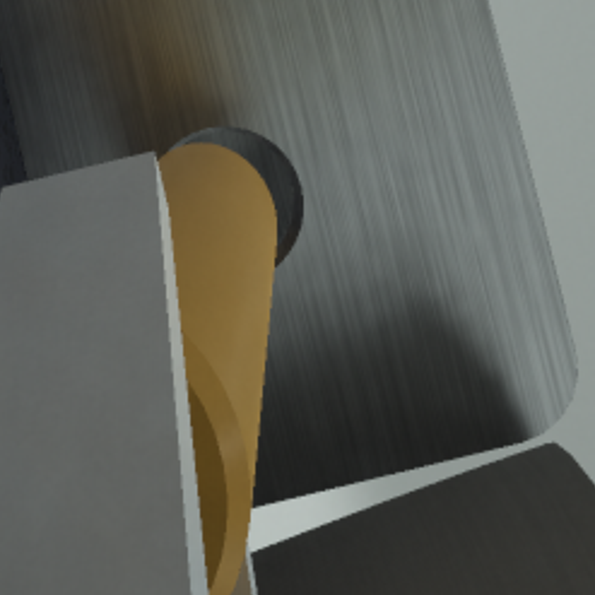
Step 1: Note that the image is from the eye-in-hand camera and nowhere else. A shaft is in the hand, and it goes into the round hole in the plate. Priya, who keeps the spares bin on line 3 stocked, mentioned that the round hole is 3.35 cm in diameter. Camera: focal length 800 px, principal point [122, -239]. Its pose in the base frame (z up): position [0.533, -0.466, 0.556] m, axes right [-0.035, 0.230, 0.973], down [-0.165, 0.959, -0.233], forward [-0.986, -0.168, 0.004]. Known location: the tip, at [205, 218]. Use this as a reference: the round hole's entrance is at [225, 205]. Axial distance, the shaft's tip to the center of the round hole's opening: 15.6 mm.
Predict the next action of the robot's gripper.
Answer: Tilt the shaft's back end 8.1° right and 18.2° farther from the camera, pivoting on its tip. Shift the shaft 4.9 mm right and 6.6 mm farther from the camera. Then guide it straight in.

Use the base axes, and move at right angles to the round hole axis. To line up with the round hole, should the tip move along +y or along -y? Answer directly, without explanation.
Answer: +y

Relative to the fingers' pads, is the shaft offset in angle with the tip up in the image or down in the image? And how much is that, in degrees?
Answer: down, 18.3°

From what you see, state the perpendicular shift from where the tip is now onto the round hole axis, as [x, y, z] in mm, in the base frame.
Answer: [-1.0, 6.6, 4.7]

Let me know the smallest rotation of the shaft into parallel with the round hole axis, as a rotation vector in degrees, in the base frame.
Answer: [1, -8, 18]
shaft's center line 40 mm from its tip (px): [181, 273]
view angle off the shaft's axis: 13.7°
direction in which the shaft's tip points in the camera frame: [0.20, 0.30, 0.93]
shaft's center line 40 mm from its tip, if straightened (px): [230, 348]
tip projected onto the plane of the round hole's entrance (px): [199, 182]
